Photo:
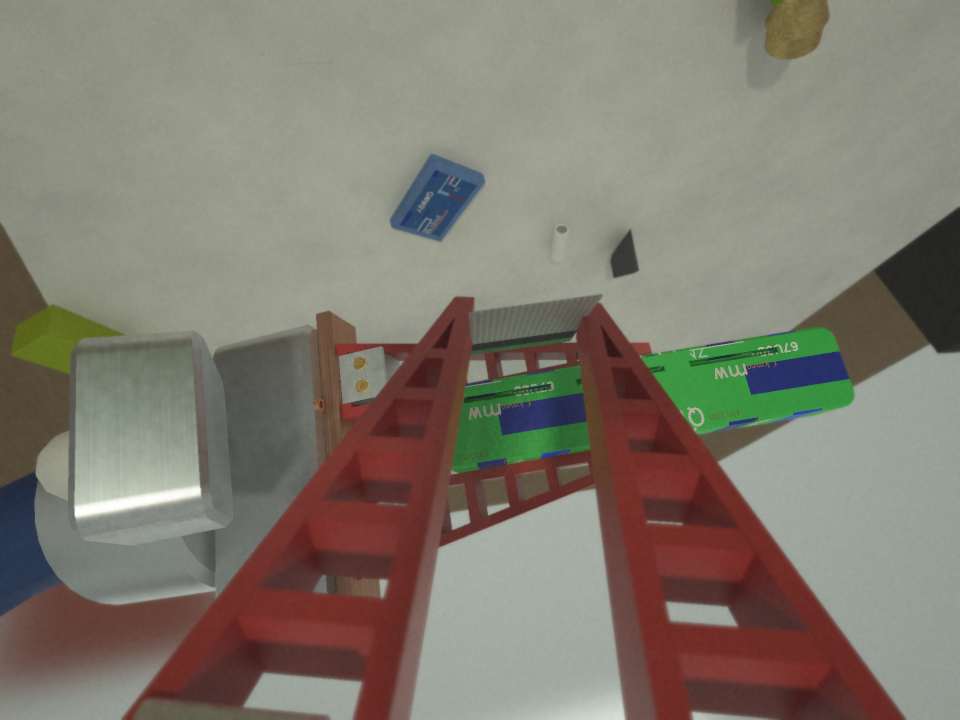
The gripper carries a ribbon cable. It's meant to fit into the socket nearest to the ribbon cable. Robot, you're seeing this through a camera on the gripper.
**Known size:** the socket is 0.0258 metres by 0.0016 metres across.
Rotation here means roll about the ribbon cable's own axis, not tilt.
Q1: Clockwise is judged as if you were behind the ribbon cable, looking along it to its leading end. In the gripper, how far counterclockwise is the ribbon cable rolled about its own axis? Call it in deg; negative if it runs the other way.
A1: 12
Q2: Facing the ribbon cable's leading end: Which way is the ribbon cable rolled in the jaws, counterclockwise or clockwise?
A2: clockwise
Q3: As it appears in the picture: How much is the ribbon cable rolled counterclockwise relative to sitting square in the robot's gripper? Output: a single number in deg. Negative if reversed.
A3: 12
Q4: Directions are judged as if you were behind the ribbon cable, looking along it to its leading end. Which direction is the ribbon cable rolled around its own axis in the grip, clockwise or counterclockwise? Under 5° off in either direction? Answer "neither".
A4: counterclockwise
